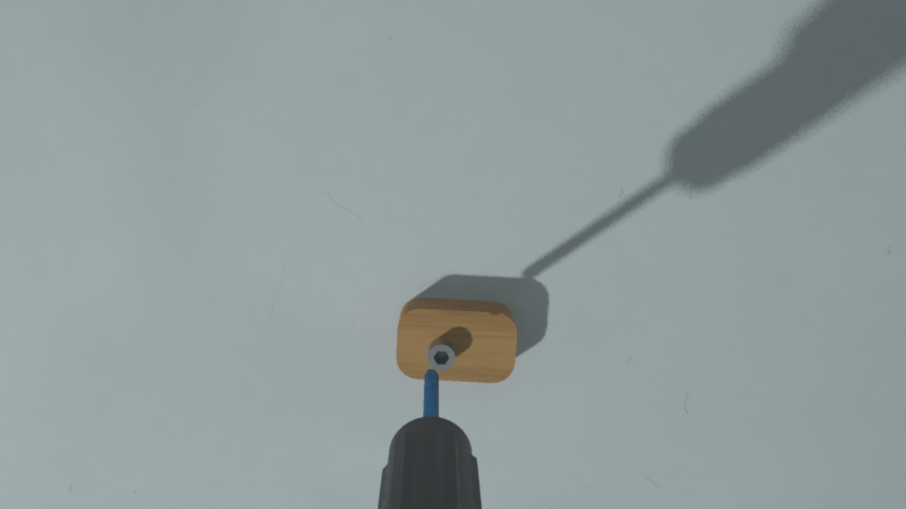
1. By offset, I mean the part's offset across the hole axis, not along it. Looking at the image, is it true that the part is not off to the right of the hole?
Yes

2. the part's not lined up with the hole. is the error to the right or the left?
to the left
